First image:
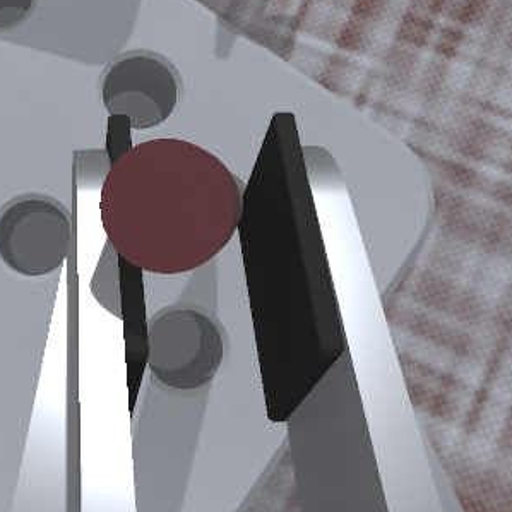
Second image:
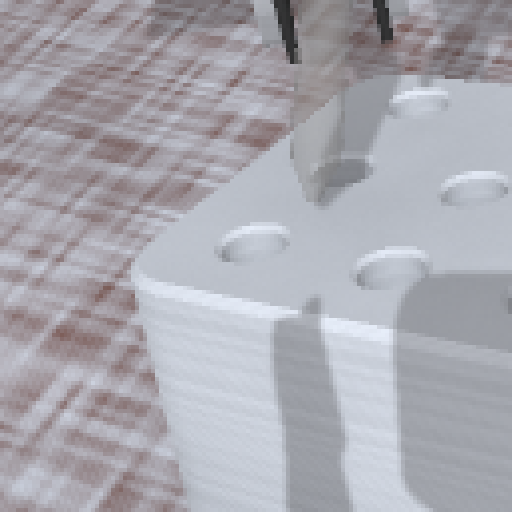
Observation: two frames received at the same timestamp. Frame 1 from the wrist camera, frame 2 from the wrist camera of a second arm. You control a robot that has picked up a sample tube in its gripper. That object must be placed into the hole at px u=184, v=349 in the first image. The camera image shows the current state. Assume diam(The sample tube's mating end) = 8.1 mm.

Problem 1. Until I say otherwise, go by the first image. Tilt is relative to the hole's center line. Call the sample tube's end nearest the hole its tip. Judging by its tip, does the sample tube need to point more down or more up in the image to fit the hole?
down

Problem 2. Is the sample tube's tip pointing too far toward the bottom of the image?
No

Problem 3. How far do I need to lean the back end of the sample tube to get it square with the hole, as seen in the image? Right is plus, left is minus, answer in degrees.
13°

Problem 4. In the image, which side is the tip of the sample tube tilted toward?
Right

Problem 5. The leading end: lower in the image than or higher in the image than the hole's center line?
Higher
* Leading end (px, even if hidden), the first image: [221, 201]
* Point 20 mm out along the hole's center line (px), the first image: [205, 365]
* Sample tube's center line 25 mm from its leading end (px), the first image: [203, 202]
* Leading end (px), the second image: [312, 201]
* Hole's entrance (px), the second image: [341, 169]
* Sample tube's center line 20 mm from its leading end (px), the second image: [320, 78]
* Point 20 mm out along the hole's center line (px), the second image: [321, 60]
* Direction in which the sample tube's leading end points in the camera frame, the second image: [-0.04, 0.94, 0.34]
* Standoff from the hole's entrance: 5 mm
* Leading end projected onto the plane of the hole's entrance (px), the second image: [318, 229]
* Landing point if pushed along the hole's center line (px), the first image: [215, 204]
